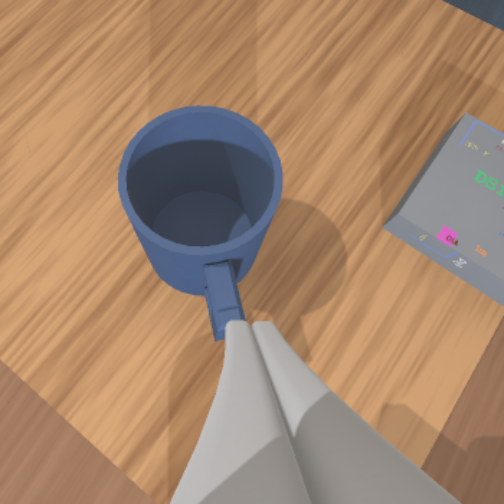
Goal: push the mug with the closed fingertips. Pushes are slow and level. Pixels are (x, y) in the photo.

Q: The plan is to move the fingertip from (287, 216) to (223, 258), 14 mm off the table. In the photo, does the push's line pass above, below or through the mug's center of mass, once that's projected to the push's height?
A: Below it

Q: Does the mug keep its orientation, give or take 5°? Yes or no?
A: No
